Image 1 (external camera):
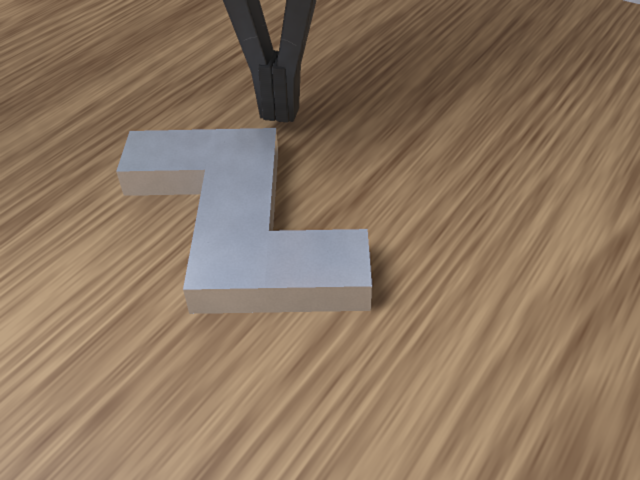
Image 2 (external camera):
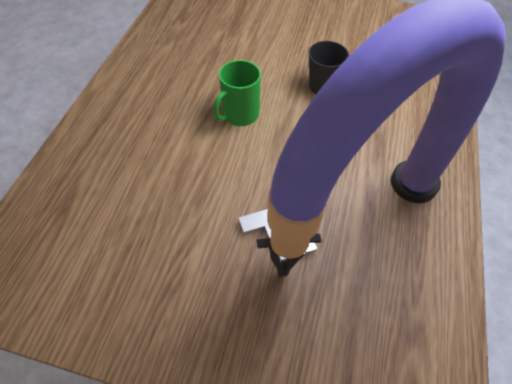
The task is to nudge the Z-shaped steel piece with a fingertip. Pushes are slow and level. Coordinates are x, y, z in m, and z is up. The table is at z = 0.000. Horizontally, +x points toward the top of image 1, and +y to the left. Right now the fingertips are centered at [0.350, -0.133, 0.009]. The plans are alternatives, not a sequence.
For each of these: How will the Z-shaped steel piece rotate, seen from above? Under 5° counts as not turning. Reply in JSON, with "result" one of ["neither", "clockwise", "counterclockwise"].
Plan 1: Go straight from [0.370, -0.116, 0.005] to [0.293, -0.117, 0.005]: {"result": "neither"}
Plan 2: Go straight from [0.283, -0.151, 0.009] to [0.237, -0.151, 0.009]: {"result": "clockwise"}
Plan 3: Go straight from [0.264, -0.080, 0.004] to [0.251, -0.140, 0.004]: {"result": "counterclockwise"}
